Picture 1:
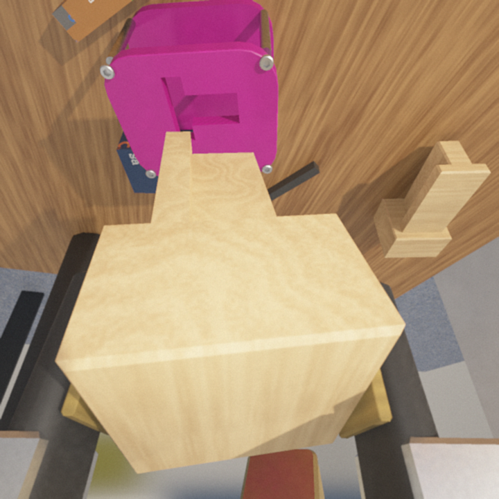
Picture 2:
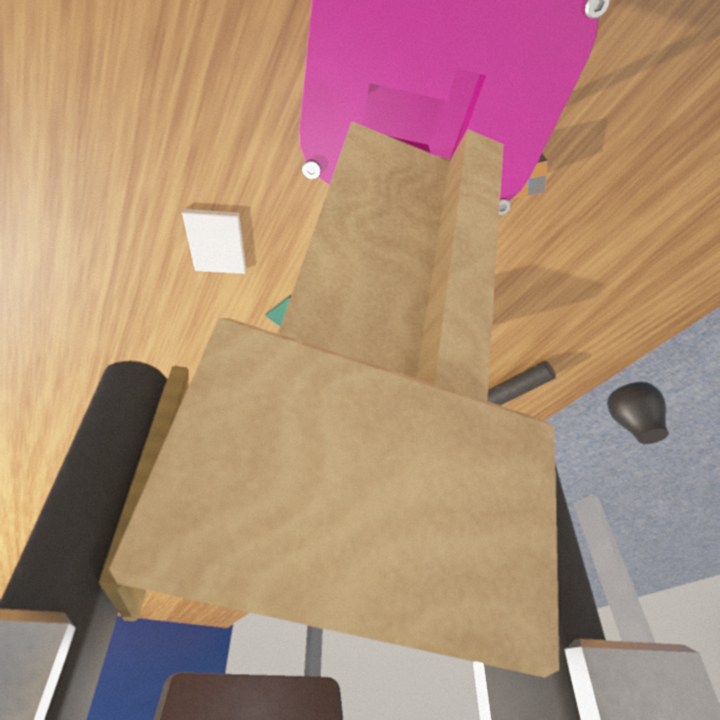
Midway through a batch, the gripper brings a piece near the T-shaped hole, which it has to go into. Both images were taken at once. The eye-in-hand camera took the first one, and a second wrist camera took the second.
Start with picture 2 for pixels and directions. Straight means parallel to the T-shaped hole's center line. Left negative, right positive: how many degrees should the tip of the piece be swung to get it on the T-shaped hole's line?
-15°
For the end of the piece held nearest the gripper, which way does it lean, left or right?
left
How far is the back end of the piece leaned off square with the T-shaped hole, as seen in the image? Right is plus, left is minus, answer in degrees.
-15°
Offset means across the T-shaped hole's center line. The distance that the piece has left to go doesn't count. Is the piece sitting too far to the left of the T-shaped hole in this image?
Yes
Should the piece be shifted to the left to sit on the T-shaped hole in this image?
No
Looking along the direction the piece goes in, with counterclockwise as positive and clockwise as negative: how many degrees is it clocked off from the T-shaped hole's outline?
-6°
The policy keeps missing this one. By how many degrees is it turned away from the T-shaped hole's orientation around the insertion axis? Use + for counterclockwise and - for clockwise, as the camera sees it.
-6°
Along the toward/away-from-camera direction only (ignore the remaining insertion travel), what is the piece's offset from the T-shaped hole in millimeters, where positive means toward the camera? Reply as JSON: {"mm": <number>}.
{"mm": 4.5}
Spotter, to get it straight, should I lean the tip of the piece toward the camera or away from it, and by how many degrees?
Away from the camera, 9°
